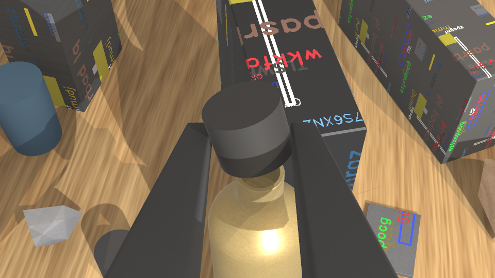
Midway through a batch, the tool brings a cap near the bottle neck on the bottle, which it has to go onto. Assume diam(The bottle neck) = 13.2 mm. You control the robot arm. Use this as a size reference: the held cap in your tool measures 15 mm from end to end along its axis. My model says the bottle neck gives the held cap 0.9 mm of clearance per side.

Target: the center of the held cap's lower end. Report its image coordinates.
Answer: (256, 152)

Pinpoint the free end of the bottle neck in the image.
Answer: (259, 171)

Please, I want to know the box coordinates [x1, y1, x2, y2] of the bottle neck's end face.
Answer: [235, 151, 284, 192]

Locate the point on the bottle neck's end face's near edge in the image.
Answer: (259, 192)

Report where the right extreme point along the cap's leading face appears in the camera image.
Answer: (293, 145)

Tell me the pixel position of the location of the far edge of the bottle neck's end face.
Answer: (260, 151)

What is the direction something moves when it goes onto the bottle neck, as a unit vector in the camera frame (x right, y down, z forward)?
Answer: [0.00, 0.62, 0.79]

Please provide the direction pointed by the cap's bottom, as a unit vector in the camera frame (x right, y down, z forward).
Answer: [0.25, 0.76, 0.60]

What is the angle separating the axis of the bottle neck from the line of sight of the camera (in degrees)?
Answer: 35 degrees

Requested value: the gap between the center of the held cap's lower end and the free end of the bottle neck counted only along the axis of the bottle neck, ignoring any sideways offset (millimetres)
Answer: 9.2 mm

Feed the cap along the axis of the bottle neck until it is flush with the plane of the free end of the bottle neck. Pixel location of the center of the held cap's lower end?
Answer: (255, 173)

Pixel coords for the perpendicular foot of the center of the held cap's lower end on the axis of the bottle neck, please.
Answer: (260, 150)

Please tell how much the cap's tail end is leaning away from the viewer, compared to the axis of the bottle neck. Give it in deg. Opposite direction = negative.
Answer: 13

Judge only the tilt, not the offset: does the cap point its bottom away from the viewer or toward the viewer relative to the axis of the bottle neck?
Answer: toward

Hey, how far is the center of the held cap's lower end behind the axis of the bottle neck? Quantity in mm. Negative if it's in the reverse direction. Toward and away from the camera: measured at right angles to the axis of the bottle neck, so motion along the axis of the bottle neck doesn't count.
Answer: -0.7

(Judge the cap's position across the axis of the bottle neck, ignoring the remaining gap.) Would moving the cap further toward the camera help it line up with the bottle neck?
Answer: No

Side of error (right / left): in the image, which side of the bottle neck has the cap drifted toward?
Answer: Left

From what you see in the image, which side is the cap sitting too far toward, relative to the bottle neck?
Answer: The left
